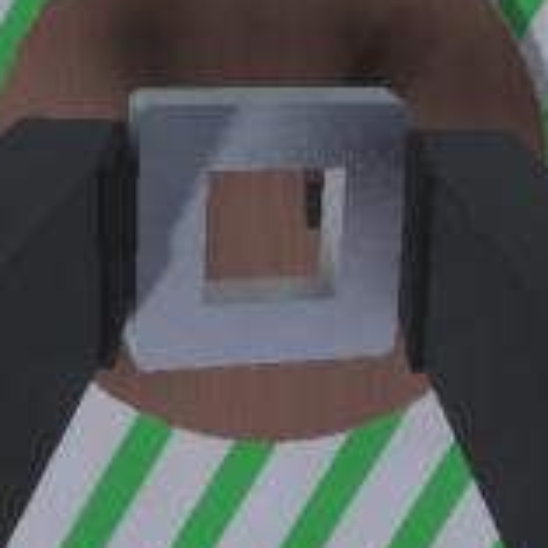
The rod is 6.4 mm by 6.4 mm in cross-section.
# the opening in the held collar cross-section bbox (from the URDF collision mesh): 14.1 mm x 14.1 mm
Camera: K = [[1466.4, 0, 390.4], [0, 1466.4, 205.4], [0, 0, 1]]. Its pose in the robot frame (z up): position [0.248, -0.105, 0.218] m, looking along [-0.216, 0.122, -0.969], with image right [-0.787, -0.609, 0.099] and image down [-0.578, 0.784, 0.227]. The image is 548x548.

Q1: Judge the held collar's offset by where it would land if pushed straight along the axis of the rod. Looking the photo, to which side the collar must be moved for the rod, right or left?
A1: Right
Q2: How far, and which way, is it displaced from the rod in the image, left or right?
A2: 10 mm left
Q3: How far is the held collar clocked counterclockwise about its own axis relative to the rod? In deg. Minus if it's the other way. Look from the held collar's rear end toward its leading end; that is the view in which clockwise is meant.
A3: -3
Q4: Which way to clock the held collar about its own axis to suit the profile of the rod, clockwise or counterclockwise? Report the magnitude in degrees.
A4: 3° counterclockwise
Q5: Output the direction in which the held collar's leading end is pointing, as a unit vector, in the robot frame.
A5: [0.24, 0.06, -0.97]
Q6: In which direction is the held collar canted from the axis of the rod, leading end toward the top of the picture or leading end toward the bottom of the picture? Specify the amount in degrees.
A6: 5° up
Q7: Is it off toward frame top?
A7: Yes
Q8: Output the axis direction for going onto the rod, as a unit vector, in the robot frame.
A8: [0.00, 0.00, -1.00]
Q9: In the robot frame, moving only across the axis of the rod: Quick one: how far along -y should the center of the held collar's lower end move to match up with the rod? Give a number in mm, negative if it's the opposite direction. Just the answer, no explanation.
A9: -1
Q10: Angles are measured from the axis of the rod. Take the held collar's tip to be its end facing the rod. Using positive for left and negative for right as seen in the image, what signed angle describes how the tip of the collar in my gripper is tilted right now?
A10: 13°
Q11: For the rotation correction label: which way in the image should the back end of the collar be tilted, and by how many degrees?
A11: Left, 13°
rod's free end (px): (329, 204)
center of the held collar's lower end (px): (257, 215)
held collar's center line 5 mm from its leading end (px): (269, 230)
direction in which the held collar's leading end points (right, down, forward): [-0.32, -0.31, 0.89]
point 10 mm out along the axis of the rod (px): (333, 222)
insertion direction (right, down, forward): [-0.10, -0.23, 0.97]
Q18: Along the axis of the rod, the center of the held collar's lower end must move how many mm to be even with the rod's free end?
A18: Hard to tell when looking along the axis: roughly 35 to 56 mm. A look from the side would help.
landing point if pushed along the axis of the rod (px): (254, 143)
